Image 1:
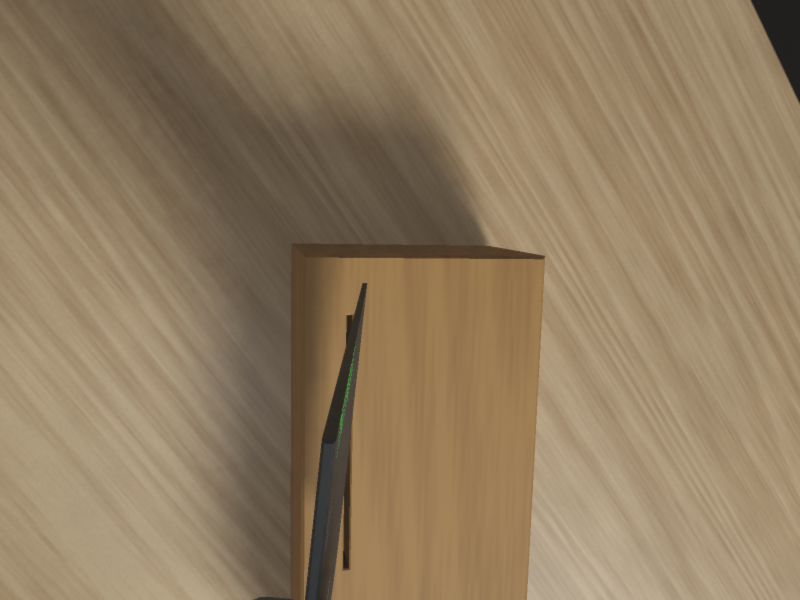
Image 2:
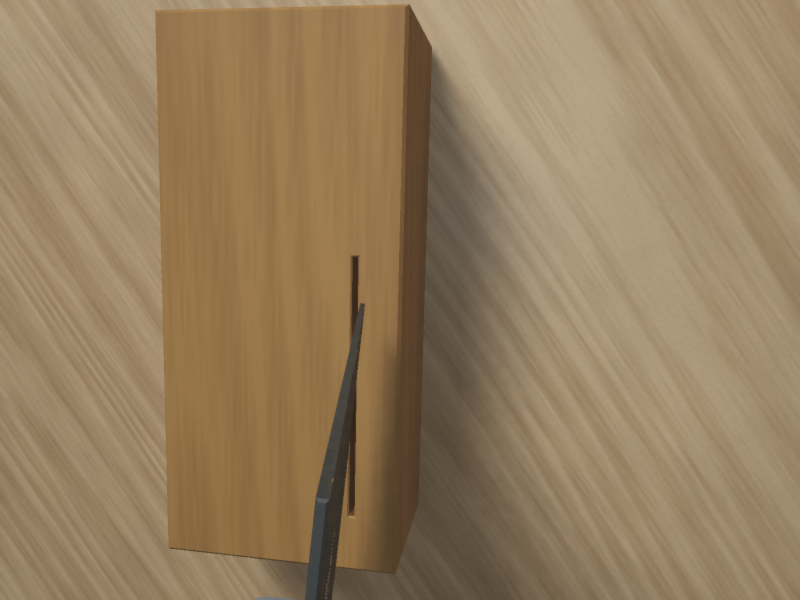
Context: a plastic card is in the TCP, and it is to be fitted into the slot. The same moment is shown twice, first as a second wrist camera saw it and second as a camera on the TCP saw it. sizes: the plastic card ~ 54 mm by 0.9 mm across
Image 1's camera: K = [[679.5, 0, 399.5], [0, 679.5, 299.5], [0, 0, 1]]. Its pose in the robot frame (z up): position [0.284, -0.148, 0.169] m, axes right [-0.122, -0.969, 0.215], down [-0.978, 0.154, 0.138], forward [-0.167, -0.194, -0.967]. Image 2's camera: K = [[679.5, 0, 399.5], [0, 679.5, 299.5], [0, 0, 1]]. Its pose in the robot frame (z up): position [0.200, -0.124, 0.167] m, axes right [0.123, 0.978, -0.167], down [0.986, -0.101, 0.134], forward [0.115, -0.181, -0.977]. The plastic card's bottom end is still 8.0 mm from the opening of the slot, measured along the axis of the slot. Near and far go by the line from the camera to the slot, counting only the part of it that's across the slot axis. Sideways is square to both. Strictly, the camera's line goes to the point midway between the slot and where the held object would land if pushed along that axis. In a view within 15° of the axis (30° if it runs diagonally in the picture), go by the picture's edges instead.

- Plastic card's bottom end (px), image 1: (349, 421)
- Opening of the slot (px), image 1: (347, 445)
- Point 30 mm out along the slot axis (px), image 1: (373, 508)
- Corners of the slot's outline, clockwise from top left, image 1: (346, 320), (352, 320), (349, 564), (343, 564)
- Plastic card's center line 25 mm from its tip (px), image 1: (341, 471)
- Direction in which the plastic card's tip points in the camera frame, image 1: [-0.02, -0.14, 0.99]
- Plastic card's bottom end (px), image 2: (347, 440)
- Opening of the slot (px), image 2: (353, 390)
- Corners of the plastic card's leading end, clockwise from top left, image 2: (359, 310), (364, 310), (336, 564), (331, 563)
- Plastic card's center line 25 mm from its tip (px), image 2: (339, 495)
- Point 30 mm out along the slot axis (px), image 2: (309, 439)
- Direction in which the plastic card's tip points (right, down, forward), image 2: [-0.02, -0.14, 0.99]
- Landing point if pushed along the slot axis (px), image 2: (356, 427)
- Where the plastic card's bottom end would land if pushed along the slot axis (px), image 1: (344, 409)

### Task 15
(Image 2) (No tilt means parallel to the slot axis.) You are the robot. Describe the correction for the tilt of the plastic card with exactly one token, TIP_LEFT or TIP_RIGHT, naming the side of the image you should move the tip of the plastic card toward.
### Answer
TIP_RIGHT

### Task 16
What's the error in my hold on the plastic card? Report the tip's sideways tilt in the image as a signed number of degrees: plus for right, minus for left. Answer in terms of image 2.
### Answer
-11°

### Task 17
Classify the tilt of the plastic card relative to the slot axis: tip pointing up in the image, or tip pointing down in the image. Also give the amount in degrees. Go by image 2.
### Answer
0°

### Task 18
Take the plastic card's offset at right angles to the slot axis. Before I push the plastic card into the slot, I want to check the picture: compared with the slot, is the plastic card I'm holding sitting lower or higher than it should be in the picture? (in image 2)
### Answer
lower

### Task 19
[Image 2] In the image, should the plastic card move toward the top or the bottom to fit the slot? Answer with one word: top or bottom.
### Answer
top

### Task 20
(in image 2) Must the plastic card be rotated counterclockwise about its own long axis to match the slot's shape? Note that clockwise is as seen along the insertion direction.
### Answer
Yes

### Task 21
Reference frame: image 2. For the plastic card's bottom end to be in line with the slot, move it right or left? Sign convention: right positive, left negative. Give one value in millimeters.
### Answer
-0.7
